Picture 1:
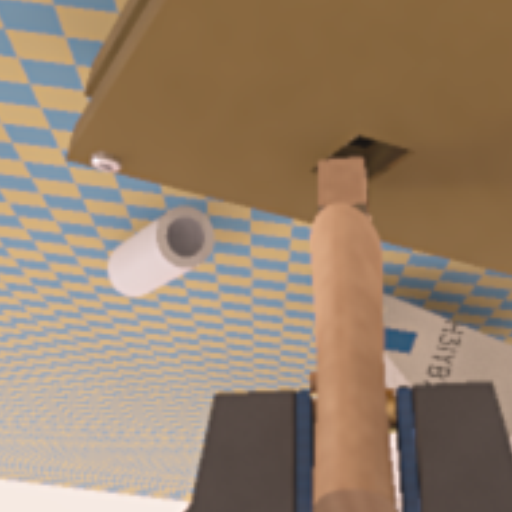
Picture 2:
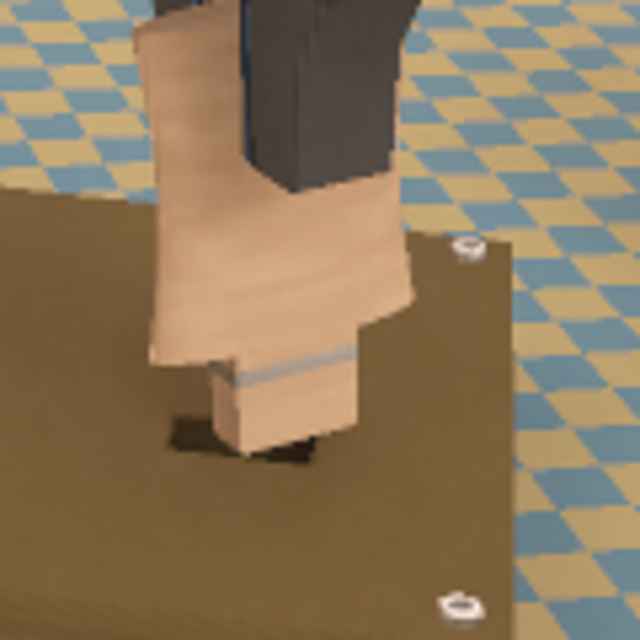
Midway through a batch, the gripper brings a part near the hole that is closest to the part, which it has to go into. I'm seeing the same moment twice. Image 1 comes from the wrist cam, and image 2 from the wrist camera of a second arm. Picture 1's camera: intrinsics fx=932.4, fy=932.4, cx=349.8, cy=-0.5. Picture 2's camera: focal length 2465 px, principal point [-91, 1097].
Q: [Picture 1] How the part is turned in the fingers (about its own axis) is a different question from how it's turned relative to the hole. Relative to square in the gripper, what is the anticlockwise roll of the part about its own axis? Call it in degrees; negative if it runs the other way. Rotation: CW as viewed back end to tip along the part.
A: 3
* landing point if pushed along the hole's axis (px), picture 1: [345, 171]
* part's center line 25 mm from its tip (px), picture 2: [279, 195]
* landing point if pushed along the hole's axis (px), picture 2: [283, 444]

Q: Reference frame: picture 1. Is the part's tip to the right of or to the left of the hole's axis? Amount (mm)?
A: left, 2.1 mm

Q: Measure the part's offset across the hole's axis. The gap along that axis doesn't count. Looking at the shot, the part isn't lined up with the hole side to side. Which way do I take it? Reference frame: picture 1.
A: Right
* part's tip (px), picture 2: [285, 430]

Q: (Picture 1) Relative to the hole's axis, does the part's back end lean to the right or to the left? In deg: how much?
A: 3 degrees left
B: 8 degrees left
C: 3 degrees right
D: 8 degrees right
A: D
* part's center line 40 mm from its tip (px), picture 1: [355, 484]
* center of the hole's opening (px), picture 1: [361, 162]
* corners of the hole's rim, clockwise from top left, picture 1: [313, 171], [359, 136], [412, 152], [361, 185]

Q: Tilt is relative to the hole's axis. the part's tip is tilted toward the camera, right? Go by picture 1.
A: no

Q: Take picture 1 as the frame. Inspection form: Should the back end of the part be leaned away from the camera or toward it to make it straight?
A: The back end should be leaned 7° away from the camera.
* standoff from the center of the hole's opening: 1.6 mm
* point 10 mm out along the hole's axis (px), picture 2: [254, 351]
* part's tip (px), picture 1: [344, 181]
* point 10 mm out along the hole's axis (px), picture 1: [354, 230]

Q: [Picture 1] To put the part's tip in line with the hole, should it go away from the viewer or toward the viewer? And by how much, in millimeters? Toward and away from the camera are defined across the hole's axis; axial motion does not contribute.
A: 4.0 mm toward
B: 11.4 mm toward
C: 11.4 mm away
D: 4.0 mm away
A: A
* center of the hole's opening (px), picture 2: [242, 438]

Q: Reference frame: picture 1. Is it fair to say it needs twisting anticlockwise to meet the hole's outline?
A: No

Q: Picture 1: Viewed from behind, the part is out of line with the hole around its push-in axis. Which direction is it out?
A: Counterclockwise
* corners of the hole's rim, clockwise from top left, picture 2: [174, 412], [316, 428], [311, 464], [167, 447]

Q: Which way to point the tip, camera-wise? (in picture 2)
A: Away from the camera.
